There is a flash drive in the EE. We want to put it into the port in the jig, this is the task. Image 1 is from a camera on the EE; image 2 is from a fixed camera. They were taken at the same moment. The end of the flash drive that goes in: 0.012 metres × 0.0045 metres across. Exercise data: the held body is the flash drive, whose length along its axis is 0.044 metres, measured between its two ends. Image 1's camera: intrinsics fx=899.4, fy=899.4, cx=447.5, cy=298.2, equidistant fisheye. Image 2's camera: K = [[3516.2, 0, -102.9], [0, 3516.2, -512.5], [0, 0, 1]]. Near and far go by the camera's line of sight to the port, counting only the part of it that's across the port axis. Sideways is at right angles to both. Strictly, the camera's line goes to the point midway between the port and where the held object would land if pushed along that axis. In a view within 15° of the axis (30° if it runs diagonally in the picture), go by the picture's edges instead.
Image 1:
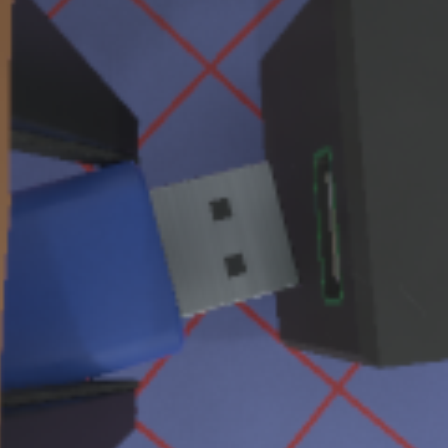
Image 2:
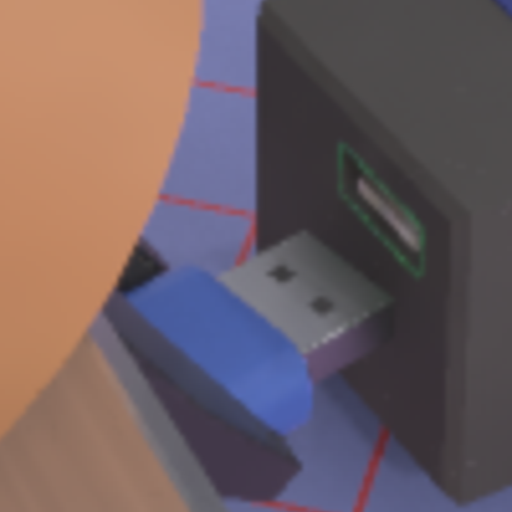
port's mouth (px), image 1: (327, 226)
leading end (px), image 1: (280, 224)
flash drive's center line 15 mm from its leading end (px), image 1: (128, 264)
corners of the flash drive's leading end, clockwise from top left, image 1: (261, 166), (270, 159), (302, 284), (291, 285)
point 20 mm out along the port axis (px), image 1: (96, 244)
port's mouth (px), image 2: (380, 209)
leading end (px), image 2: (350, 282)
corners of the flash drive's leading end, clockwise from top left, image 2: (305, 227), (397, 299), (396, 339), (304, 266)
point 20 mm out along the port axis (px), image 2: (179, 283)
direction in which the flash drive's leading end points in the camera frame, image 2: [0.81, -0.30, 0.50]
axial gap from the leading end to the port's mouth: 2.3 mm
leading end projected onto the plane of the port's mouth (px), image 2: (372, 274)
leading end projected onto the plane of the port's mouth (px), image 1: (303, 222)
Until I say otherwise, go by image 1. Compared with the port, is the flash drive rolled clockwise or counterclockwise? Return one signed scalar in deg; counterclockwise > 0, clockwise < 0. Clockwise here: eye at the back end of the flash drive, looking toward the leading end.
0.0
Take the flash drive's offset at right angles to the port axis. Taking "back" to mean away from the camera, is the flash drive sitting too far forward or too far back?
too far back
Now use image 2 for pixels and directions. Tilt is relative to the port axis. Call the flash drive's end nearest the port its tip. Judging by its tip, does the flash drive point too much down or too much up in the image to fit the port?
up
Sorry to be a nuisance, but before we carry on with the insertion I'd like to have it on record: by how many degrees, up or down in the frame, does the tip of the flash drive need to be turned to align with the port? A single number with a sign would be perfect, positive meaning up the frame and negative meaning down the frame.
-6.8°
